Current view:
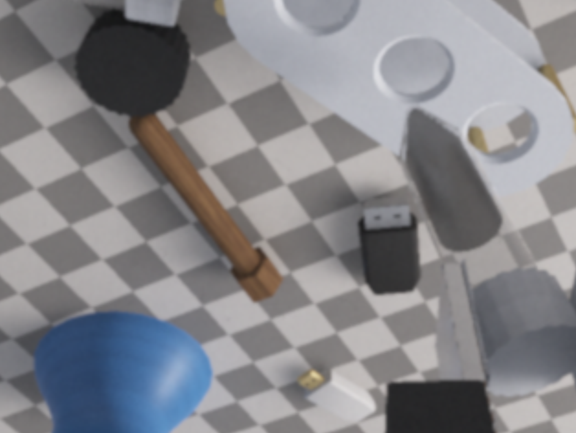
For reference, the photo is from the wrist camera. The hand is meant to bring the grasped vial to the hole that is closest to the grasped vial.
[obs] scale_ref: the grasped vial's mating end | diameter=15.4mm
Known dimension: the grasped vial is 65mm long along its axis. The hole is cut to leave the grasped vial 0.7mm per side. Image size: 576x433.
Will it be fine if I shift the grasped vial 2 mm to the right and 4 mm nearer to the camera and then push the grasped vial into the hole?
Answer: No. Swing the grasped vial's tail end 10.7° to the left and 7.0° nearer to the camera, pivoting on its tip. Then make that move, and slide it straight in.

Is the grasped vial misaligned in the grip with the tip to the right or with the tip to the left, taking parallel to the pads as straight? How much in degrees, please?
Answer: Left, 11.9°
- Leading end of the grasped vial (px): (413, 111)
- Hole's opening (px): (414, 70)
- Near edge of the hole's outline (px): (408, 40)
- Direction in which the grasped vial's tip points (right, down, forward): [-0.22, -0.58, 0.79]
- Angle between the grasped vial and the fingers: 12.8°
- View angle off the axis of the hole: 32.9°

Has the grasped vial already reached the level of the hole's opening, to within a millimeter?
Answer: No
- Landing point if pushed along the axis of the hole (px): (409, 87)
